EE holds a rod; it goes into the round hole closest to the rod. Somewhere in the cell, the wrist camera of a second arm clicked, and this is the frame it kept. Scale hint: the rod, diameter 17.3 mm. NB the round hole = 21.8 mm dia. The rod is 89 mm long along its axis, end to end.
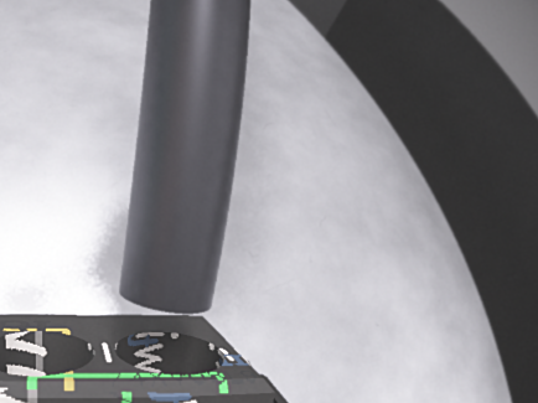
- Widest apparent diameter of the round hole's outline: 111 px
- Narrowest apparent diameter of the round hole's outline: 42 px
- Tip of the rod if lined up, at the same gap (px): [175, 295]
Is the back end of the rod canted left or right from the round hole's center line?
Right
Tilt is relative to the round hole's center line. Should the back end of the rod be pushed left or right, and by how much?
Left, 4°
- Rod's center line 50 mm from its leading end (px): [199, 24]
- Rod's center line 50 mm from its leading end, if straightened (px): [176, 25]
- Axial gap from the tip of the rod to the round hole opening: 11 mm
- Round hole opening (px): [169, 351]
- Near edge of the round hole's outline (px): [167, 374]
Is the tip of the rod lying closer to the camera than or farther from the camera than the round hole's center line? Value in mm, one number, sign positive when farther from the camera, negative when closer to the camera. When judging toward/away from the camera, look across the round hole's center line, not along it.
-2
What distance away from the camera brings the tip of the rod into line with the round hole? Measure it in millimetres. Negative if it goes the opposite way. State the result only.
2
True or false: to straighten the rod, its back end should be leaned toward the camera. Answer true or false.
false
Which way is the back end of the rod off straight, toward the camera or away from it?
Toward the camera, by 2°.
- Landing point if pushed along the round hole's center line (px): [160, 353]
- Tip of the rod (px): [165, 296]
